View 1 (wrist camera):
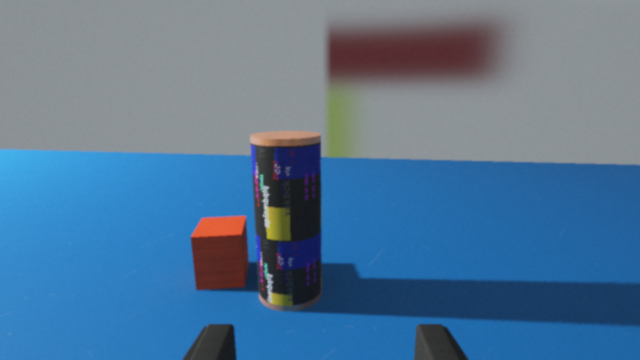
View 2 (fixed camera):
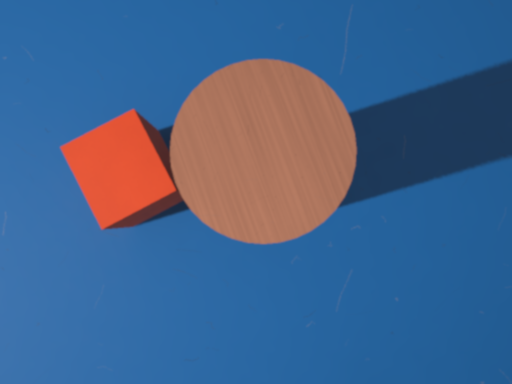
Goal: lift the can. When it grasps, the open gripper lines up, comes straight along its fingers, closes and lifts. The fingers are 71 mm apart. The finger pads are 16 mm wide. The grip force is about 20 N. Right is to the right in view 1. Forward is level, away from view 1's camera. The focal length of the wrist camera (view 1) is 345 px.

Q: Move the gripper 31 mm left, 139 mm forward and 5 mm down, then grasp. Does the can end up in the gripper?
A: Yes.
